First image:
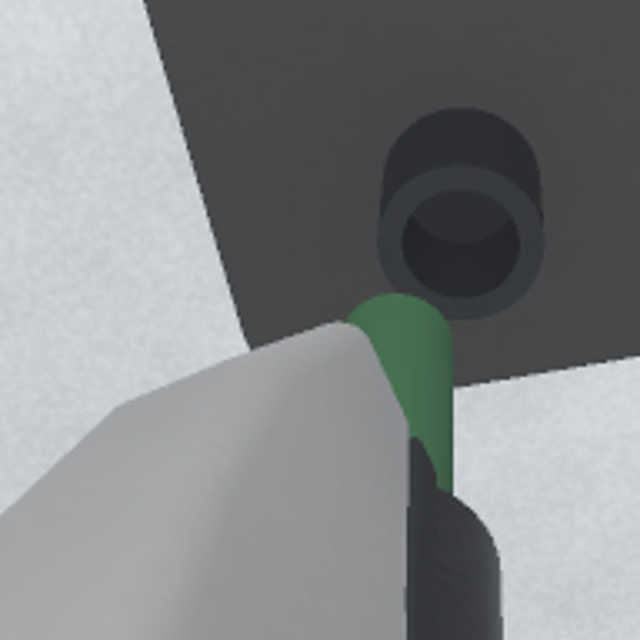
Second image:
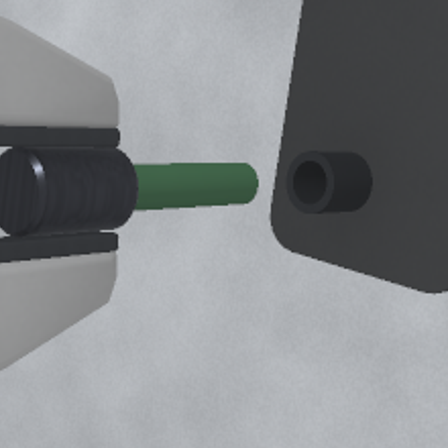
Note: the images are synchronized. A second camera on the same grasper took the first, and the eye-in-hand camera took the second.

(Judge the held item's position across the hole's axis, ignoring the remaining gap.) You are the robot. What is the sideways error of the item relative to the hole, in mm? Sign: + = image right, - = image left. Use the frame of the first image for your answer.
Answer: -3 mm
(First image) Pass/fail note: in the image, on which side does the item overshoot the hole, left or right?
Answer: Left
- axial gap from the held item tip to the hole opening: 0.009 m
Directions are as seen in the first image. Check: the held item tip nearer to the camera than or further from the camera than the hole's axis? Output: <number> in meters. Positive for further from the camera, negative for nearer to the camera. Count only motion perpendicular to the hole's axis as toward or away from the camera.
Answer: 0.001
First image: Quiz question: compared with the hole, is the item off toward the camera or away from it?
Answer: Away from it
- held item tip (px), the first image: [396, 344]
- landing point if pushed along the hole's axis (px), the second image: [291, 182]
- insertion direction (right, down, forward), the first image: [-0.02, -0.59, 0.81]
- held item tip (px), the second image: [242, 183]
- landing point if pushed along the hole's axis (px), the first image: [401, 267]
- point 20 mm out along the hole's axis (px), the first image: [458, 440]
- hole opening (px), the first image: [460, 244]
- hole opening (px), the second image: [309, 182]
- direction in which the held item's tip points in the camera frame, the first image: [-0.02, -0.60, 0.80]
